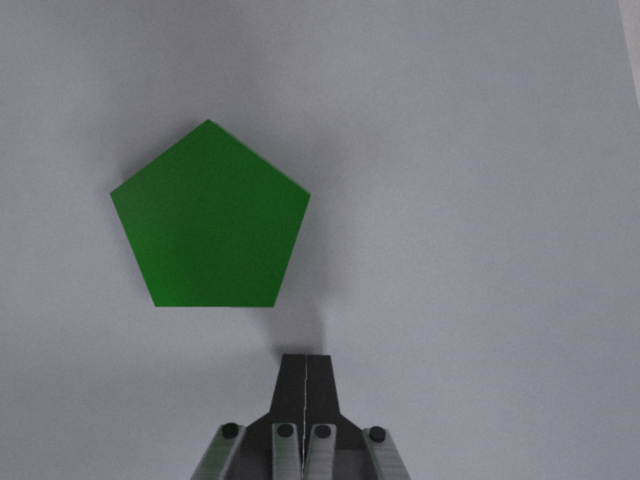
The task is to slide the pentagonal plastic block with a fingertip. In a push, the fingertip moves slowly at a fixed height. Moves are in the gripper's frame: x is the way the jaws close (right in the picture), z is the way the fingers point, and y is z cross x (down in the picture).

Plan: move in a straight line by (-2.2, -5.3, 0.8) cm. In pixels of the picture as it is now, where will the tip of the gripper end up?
(247, 227)

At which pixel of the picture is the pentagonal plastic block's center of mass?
(216, 223)

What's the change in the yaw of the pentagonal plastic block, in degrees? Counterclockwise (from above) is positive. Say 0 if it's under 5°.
14
